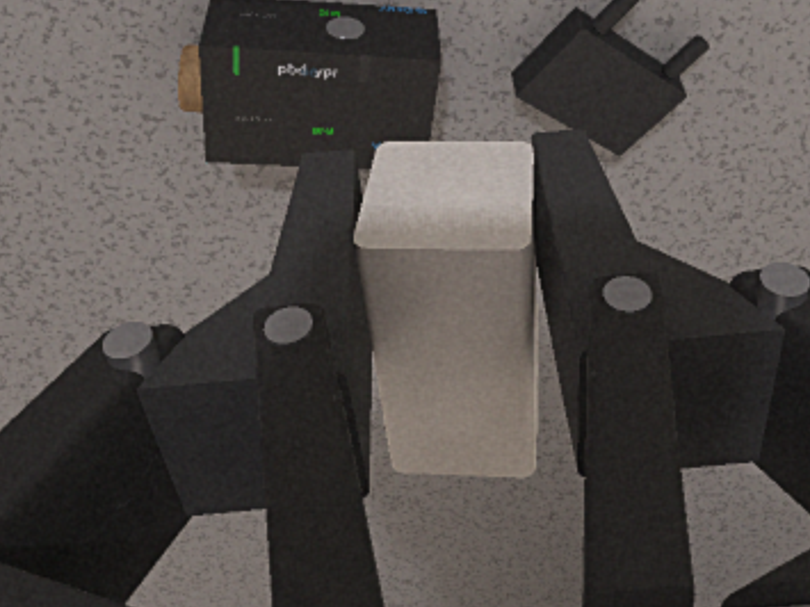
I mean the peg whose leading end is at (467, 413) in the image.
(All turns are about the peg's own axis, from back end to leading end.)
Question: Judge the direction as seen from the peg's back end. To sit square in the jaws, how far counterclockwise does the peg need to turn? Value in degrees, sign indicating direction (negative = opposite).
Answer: 9

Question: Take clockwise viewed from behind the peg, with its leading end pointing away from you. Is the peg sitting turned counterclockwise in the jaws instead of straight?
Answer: no
